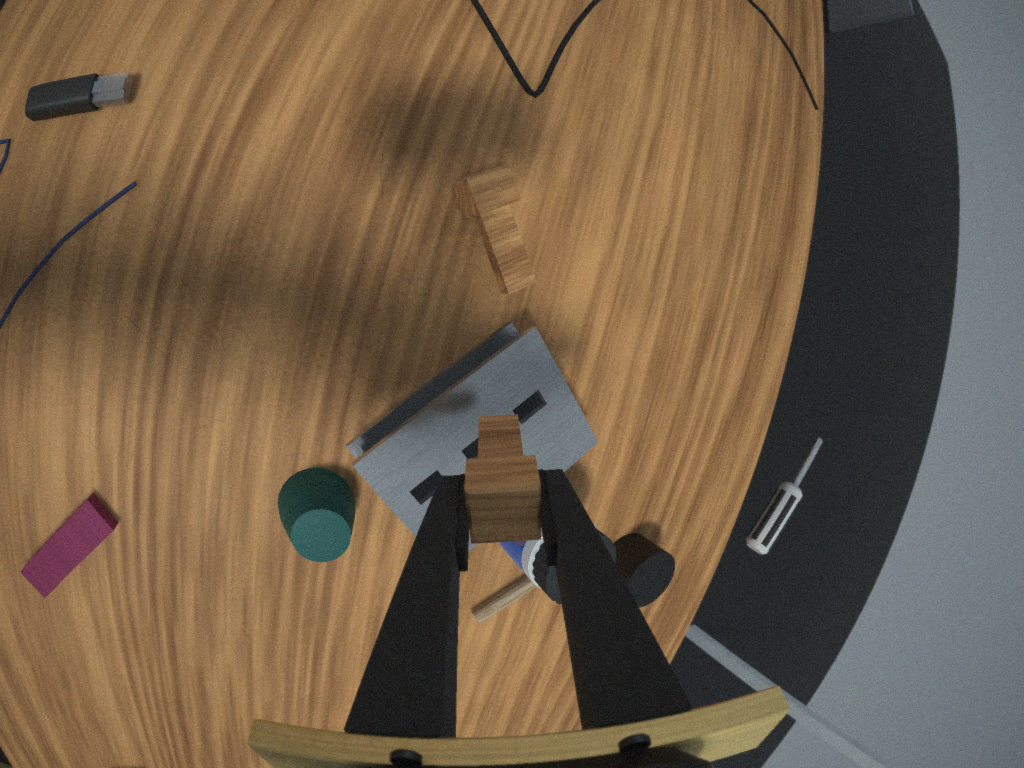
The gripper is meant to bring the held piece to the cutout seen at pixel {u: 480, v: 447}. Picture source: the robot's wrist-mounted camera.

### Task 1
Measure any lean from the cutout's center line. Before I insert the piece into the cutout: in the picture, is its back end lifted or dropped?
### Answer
Dropped
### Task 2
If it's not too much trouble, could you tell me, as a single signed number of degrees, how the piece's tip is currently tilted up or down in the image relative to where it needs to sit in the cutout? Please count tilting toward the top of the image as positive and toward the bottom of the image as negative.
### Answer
+11°
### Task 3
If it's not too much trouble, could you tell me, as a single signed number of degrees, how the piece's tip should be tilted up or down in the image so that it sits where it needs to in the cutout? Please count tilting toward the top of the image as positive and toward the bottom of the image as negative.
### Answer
-11°
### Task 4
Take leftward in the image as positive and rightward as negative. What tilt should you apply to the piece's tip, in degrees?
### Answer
22°
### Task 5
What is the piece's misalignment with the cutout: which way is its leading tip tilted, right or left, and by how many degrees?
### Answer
Right, 22 degrees
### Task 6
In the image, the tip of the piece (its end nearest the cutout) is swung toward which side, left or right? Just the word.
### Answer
right
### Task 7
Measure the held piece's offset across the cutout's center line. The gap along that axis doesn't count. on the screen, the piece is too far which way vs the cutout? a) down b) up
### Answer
b
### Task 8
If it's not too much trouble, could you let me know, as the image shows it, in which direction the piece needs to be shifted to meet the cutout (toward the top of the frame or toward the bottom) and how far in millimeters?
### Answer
Toward the bottom of the frame, 15.0 mm
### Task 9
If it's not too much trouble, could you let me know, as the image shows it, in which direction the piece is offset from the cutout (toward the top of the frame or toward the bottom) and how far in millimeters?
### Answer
Toward the top of the frame, 15.0 mm
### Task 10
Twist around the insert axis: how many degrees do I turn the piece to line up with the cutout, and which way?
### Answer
27°, counterclockwise
